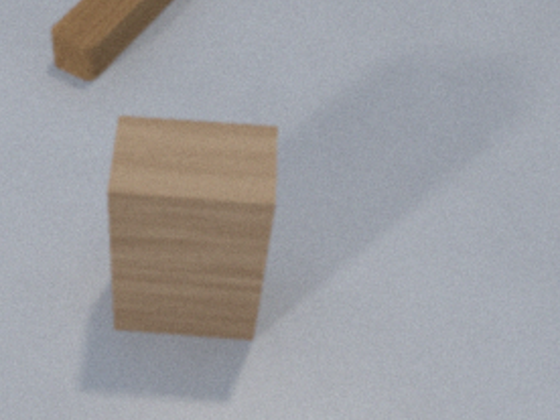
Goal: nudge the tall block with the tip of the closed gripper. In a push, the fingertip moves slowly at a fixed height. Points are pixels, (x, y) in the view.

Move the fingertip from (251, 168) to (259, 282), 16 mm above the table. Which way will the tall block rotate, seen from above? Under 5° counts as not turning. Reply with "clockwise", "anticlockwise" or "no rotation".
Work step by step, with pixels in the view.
In the view, it goes mostly down.
The center of mass is at (190, 235). Projected to the push's height, it's at (188, 273).
The push's line passes right of the center of mass.
Pushing down, right of the center of mass, turns it clockwise.
Answer: clockwise
